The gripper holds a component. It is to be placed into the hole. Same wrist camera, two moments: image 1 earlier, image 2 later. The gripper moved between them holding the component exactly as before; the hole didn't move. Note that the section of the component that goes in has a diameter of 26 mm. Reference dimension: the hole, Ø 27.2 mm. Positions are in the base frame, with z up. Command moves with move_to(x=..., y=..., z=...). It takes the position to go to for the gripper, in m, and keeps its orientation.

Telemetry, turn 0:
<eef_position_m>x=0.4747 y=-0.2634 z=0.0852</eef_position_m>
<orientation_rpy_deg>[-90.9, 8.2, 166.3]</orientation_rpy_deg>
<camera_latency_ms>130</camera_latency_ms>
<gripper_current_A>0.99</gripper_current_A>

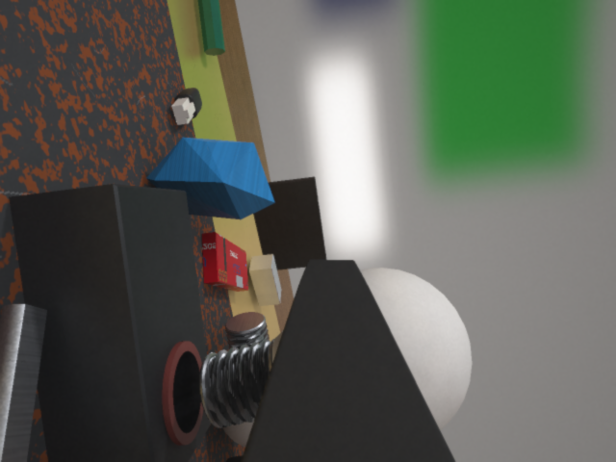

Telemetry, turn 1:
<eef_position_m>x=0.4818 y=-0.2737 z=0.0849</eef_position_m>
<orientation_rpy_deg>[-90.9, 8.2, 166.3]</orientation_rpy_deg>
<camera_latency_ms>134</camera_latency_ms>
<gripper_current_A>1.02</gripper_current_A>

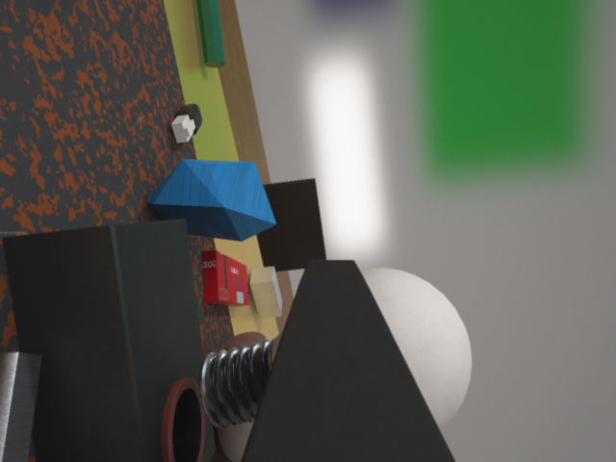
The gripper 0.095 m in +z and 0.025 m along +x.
move_to(x=0.5068, y=-0.2737, z=0.1799)
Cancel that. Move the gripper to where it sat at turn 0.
move_to(x=0.4747, y=-0.2634, z=0.0852)
